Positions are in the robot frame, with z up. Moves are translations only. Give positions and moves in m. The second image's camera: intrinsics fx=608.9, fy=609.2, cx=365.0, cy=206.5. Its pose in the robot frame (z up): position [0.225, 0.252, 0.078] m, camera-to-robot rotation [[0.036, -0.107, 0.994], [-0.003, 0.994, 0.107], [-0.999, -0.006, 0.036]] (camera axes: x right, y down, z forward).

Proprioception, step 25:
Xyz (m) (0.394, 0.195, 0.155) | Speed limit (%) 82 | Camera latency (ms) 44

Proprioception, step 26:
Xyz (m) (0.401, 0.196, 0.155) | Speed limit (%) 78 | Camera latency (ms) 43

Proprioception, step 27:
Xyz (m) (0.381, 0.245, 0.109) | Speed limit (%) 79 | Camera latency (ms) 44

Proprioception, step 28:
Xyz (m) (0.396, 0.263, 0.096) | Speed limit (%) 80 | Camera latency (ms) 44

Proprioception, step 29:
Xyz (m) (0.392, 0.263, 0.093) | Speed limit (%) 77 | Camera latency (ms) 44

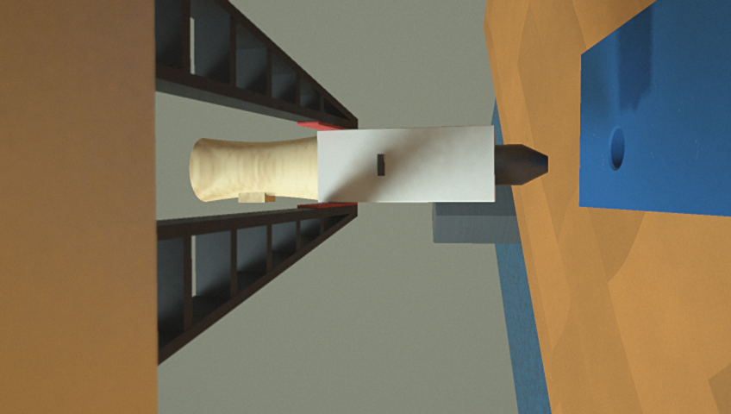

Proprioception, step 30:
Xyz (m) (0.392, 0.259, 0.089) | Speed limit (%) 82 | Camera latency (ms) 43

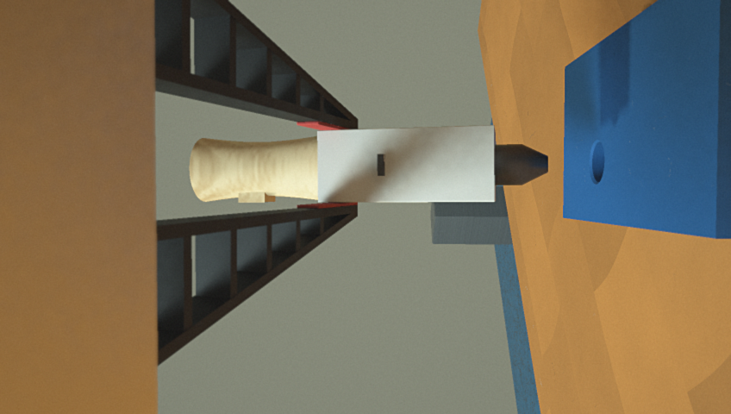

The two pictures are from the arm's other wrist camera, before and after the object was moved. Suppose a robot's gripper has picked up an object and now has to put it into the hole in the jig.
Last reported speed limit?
82%

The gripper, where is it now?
(0.392, 0.259, 0.089)

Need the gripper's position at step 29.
(0.392, 0.263, 0.093)
